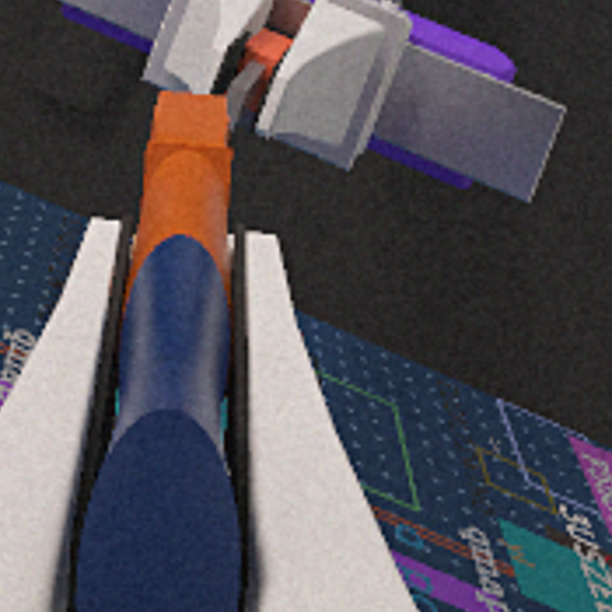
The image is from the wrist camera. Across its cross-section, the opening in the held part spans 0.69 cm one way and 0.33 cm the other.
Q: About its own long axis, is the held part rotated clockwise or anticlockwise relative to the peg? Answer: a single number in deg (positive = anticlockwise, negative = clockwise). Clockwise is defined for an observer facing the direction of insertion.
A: +17

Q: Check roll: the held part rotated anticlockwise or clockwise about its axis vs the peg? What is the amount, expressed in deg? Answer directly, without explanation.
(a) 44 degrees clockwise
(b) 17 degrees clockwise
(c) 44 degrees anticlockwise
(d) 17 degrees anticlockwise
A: d

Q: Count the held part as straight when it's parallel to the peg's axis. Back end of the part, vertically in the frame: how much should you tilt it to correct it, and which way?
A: 2°, up

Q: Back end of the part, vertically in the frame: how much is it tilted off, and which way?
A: 2°, down

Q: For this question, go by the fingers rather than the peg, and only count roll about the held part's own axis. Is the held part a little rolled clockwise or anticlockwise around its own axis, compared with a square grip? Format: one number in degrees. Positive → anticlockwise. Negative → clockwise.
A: 0

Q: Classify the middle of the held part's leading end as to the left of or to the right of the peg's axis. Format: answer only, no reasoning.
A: left

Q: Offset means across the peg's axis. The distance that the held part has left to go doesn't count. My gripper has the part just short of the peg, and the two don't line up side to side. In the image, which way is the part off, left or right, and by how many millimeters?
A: Left, 1.4 mm
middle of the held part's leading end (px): (189, 142)
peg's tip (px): (231, 107)
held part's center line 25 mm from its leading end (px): (186, 191)
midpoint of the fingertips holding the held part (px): (179, 279)
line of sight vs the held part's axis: 12 degrees

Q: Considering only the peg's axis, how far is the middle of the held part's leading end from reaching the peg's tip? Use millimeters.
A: Unclear from nearly end-on: probably 20 to 41 mm. A side view would help.
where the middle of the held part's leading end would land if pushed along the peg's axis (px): (221, 104)
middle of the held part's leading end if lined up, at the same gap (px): (201, 146)
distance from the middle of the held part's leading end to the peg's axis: 1.5 mm
